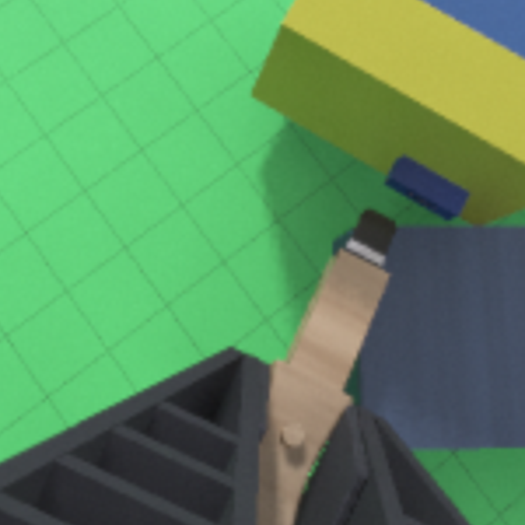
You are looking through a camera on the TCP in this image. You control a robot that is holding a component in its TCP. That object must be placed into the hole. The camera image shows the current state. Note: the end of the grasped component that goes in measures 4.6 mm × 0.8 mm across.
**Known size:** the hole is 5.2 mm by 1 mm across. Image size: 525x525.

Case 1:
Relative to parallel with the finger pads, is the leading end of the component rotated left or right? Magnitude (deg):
2° right
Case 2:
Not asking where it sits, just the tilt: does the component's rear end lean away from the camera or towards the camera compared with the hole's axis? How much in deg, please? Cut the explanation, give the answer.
8° towards
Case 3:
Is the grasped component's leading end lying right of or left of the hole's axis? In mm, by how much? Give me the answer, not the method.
3.2 mm left
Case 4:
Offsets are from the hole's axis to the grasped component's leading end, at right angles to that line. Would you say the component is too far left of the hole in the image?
Yes
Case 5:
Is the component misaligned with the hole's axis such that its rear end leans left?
No
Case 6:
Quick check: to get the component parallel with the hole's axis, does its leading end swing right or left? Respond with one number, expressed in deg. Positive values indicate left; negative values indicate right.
-4
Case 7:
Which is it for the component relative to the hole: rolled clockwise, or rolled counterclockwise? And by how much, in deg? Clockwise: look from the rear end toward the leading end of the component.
Unclear from this view: probably between 17° clockwise and 25° counterclockwise. I'd look again from closer, or from another side.
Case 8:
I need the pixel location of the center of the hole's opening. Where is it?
(419, 199)
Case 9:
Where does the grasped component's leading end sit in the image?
(381, 214)
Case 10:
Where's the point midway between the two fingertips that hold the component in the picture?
(279, 442)
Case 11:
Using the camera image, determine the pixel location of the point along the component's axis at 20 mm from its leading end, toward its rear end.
(315, 368)
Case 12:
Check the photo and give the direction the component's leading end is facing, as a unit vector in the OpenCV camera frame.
[0.42, -0.78, 0.46]
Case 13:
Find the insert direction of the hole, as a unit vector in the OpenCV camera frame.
[0.49, -0.81, 0.31]
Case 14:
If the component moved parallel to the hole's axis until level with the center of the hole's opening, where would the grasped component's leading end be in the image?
(395, 187)
